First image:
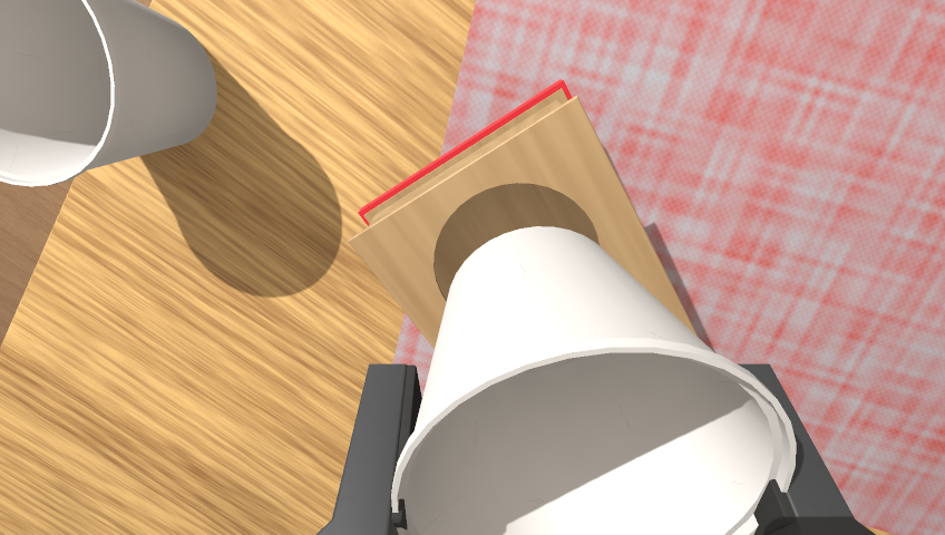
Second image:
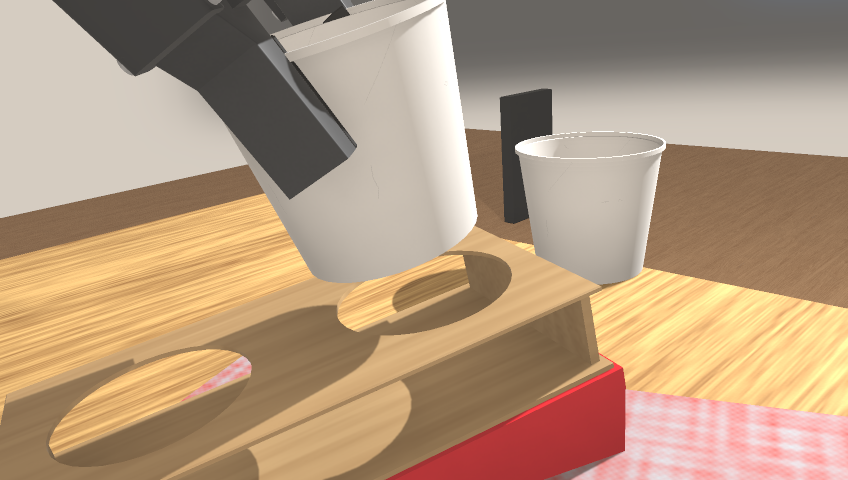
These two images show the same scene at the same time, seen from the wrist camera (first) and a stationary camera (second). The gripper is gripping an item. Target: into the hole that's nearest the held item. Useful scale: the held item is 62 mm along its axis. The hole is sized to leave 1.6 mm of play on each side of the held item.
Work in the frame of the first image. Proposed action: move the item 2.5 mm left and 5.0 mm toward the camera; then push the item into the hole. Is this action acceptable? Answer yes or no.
No. Swing the item's back end 4° toward the camera, pivoting on its leading end. Then make that move, and slide it straight in.
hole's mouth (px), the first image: [516, 264]
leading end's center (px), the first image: [534, 306]
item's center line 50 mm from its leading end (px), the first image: [576, 449]
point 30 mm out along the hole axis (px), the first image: [526, 312]
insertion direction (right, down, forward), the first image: [0.00, -0.43, 0.90]
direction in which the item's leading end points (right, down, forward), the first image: [-0.05, -0.49, 0.87]
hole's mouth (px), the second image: [423, 288]
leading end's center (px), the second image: [392, 237]
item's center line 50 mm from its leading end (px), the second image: [334, 70]
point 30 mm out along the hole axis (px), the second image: [400, 196]
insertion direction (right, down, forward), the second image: [0.22, 0.91, 0.35]
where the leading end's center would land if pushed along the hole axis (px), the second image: [407, 296]
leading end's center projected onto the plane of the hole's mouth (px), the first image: [527, 276]
